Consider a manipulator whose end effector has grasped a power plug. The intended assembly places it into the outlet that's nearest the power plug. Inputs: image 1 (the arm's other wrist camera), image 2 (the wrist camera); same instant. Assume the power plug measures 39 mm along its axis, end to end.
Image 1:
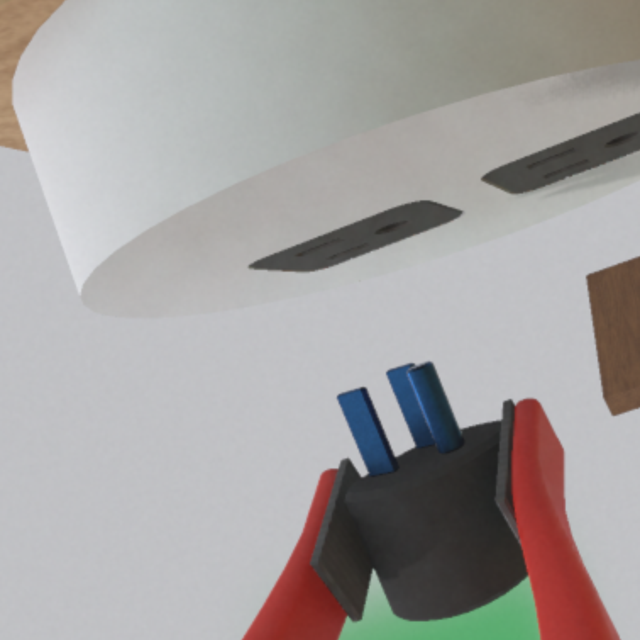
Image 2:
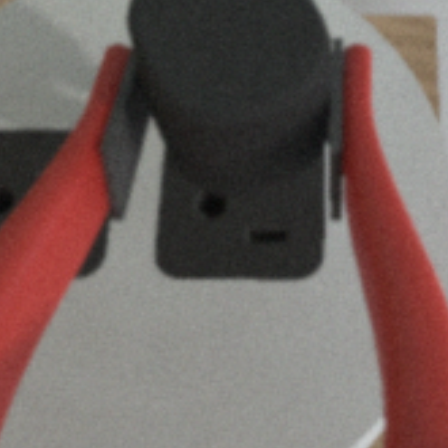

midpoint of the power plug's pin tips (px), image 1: [395, 372]
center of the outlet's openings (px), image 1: [362, 239]
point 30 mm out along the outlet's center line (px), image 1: [419, 407]
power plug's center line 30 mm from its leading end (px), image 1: [459, 530]
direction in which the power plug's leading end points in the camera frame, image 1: [-0.35, -0.92, -0.16]
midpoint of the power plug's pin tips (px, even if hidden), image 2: [246, 155]
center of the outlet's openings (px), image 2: [242, 202]
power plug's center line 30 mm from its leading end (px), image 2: [232, 60]
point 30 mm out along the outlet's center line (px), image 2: [229, 146]
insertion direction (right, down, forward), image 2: [-0.02, 0.48, 0.88]
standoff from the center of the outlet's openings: 22.9 mm
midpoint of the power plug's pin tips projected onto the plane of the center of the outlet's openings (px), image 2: [254, 197]
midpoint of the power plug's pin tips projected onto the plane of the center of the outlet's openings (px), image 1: [351, 244]
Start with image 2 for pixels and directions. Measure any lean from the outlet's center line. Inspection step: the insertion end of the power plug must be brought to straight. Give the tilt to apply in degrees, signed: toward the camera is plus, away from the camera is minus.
-8°
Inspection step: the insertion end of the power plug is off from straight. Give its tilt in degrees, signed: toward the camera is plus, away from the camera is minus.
8°
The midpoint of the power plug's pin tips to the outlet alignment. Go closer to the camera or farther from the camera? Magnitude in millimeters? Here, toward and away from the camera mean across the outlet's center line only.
closer, 0.4 mm
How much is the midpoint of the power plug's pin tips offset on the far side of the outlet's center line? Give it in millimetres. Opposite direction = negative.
0.4
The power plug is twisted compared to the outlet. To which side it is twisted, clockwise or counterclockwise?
Counterclockwise
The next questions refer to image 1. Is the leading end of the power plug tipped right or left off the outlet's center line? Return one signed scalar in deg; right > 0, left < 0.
-3
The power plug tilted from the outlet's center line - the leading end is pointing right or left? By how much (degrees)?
left, 3°
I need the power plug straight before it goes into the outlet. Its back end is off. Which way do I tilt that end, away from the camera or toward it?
Toward the camera.
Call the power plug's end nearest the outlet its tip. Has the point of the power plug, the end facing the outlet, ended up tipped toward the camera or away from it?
Toward the camera
